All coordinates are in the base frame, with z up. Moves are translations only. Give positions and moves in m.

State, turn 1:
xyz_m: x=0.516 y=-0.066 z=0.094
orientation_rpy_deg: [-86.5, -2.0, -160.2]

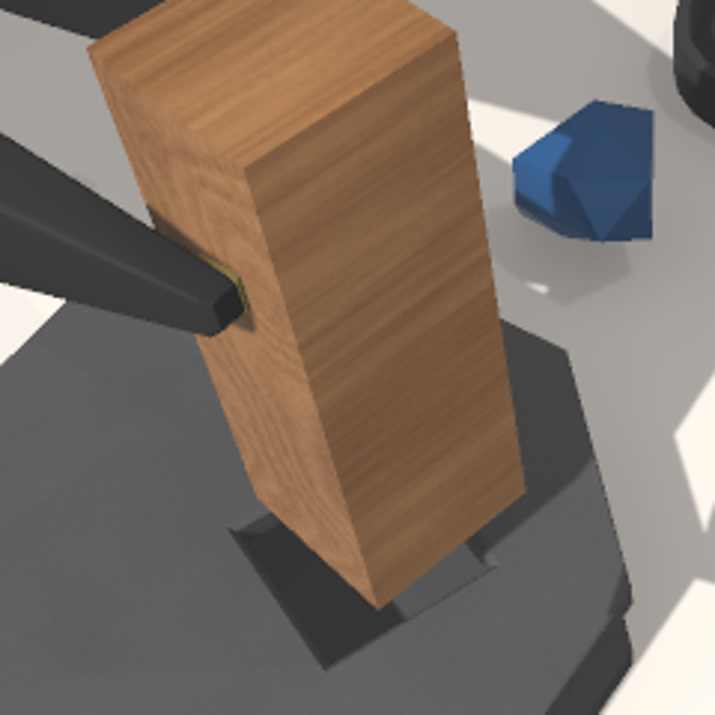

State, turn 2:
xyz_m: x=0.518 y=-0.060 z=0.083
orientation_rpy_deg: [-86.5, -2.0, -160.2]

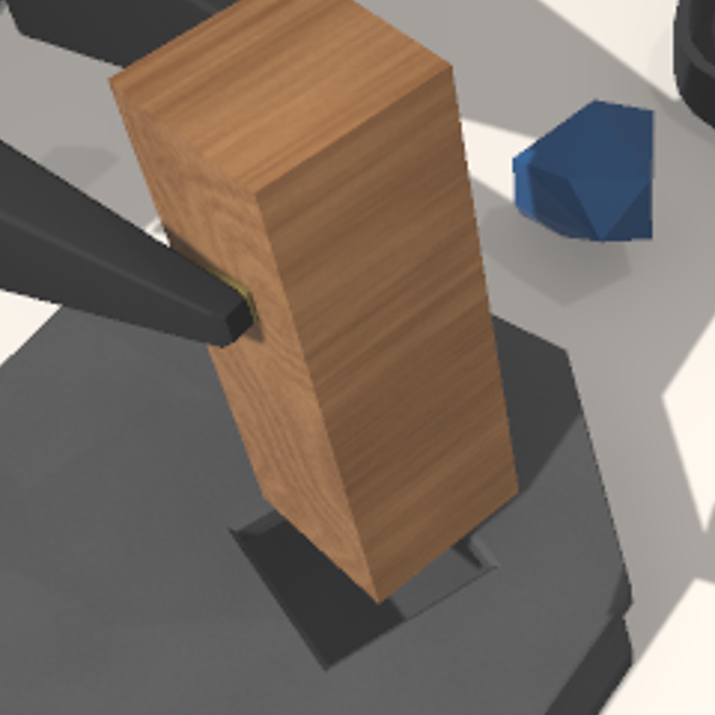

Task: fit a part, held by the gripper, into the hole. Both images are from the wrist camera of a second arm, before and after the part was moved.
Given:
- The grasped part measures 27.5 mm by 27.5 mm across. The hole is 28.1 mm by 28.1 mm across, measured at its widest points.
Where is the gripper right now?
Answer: x=0.518 y=-0.060 z=0.083
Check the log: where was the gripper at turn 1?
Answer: x=0.516 y=-0.066 z=0.094
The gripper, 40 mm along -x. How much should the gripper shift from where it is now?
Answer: x=-0.040 y=0.000 z=0.000
